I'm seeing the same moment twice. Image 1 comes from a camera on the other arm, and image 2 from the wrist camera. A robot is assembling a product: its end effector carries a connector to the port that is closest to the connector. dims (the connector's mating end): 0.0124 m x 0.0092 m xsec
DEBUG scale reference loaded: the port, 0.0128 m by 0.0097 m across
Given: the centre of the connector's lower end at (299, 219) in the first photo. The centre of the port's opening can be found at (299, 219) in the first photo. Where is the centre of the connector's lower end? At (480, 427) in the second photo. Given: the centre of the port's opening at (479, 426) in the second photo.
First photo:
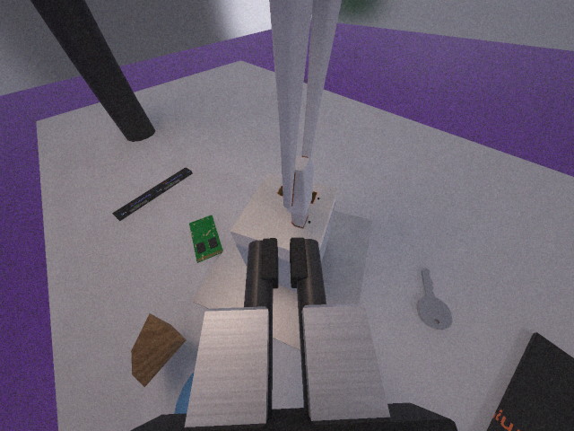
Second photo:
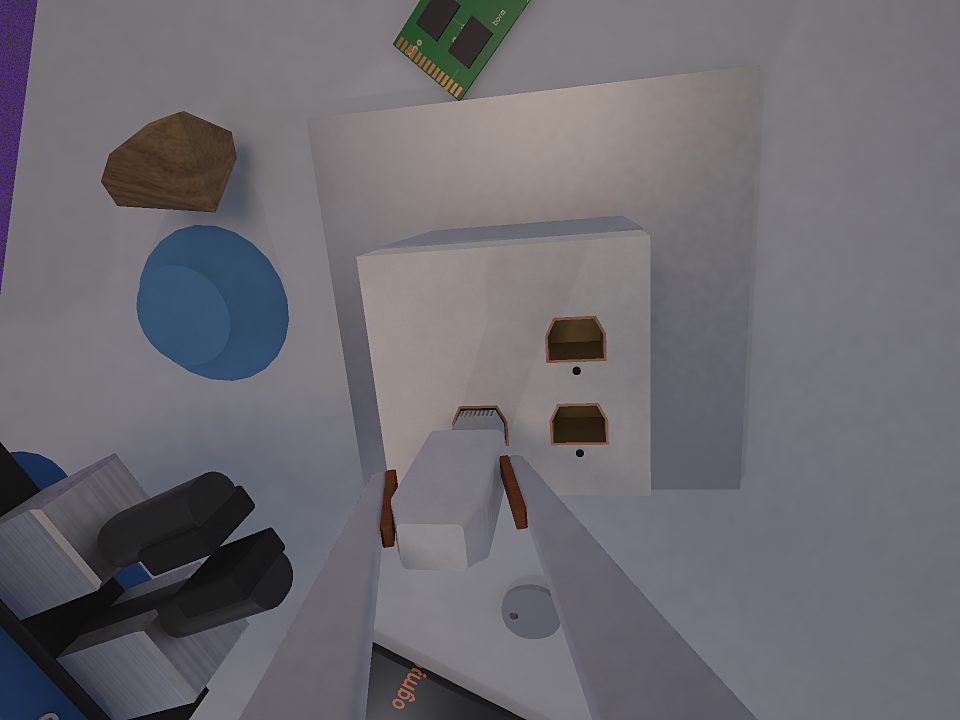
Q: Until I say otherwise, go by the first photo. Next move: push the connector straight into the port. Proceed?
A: Yes. It's lined up and straight, so slide it straight in.
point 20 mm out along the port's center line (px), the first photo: (299, 201)
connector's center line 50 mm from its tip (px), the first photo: (298, 164)
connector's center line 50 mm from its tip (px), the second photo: (432, 545)
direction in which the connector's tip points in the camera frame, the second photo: [0.16, -0.29, 0.94]
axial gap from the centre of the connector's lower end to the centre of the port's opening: 0.2 mm
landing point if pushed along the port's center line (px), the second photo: (480, 426)
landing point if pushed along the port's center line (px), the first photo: (299, 219)
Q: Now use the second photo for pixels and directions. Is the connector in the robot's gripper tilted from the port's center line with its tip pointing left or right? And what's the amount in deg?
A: right, 0.1 degrees
